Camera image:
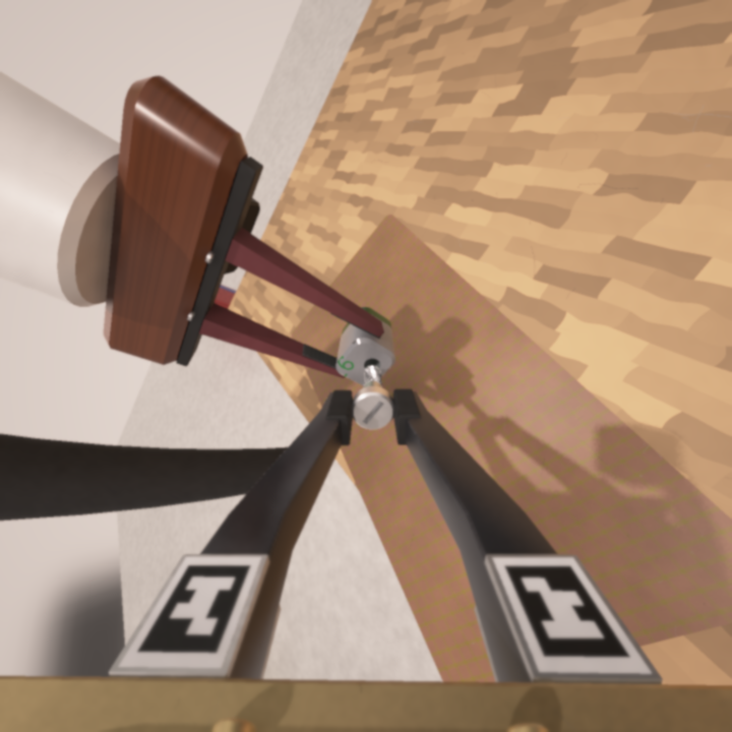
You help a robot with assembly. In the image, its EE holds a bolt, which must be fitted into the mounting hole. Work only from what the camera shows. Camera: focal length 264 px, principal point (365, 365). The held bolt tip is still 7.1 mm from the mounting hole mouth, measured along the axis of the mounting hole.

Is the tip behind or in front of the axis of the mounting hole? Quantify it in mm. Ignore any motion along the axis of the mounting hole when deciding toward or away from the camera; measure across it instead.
0.0 mm
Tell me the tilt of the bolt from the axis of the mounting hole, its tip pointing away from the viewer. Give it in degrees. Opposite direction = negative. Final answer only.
16
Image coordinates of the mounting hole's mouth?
(372, 365)
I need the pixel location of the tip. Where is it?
(372, 372)
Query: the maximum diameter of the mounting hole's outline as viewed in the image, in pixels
17 px
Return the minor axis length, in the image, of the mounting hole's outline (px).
13 px
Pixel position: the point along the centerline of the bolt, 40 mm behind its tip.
(373, 407)
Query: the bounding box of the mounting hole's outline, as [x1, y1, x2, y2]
[363, 358, 380, 371]
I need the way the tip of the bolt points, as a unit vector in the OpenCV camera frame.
[0.02, -0.37, 0.93]
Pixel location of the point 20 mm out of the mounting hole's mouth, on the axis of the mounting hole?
(372, 387)
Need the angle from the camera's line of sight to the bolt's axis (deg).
23°
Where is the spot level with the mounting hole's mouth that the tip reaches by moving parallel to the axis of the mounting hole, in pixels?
(372, 365)
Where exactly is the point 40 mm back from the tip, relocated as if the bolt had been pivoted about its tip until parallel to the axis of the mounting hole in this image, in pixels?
(372, 426)
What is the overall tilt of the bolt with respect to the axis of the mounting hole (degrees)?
16°
